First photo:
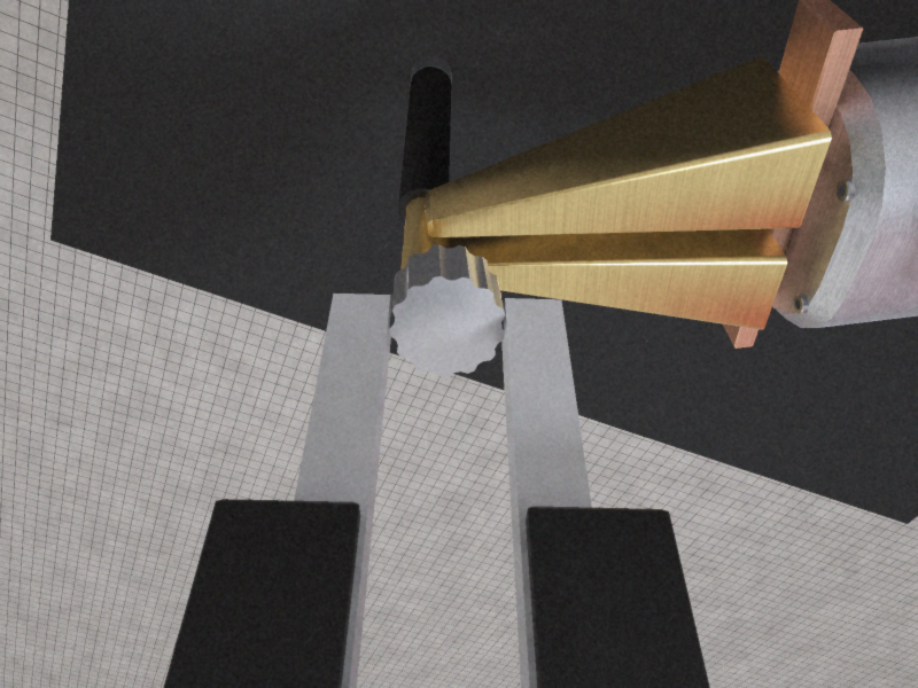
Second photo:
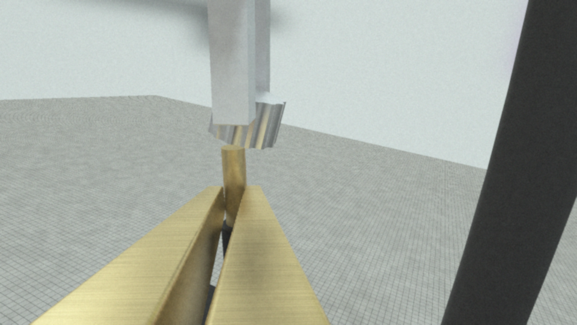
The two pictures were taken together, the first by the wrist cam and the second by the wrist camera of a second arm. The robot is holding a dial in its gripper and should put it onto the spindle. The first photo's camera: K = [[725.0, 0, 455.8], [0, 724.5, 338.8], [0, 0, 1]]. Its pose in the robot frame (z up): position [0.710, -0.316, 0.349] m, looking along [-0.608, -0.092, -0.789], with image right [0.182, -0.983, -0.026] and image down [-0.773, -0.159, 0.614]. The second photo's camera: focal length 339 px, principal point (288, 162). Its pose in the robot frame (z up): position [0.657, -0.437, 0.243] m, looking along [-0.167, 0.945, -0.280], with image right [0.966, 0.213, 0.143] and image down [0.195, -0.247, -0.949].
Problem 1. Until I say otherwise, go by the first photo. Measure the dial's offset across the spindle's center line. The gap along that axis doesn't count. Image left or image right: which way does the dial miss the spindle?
Image right
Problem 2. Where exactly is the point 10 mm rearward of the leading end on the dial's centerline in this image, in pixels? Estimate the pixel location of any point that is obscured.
(447, 315)
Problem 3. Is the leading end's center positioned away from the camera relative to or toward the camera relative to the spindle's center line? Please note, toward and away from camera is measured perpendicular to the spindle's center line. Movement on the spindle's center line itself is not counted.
toward
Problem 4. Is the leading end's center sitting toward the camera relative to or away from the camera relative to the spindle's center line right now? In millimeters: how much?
5 mm toward
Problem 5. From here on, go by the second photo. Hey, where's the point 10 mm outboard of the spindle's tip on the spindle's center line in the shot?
(231, 120)
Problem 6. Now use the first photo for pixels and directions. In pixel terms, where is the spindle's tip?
(418, 291)
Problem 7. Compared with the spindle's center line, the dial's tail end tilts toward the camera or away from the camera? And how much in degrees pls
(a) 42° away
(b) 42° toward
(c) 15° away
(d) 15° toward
d
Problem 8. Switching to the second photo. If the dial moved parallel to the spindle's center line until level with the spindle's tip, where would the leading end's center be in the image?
(242, 151)
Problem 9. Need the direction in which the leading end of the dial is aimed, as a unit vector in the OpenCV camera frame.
[-0.25, 0.90, 0.34]
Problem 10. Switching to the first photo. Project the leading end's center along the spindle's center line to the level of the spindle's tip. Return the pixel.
(446, 276)
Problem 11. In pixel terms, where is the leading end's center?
(445, 293)
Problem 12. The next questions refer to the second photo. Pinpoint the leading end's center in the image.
(242, 135)
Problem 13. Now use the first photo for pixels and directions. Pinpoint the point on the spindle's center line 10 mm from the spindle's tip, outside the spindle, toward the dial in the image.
(416, 322)
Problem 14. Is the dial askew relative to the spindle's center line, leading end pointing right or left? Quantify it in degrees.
2° left
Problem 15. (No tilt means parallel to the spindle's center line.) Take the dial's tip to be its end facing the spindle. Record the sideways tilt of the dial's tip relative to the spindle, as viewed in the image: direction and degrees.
Left, 2°
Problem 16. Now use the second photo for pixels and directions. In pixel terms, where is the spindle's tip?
(233, 147)
